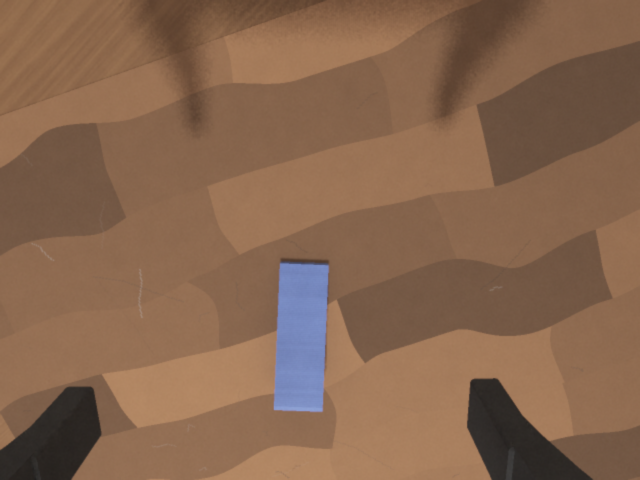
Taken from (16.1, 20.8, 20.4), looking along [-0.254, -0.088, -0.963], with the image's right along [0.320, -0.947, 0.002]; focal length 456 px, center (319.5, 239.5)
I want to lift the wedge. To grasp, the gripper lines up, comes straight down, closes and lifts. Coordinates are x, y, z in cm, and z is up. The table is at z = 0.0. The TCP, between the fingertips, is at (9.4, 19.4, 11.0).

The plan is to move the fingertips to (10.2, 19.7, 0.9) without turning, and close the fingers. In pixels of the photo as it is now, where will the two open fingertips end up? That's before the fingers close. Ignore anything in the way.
(200, 251) and (397, 247)

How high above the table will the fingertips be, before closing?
0.9 cm

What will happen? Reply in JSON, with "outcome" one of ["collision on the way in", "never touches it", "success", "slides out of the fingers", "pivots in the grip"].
{"outcome": "never touches it"}
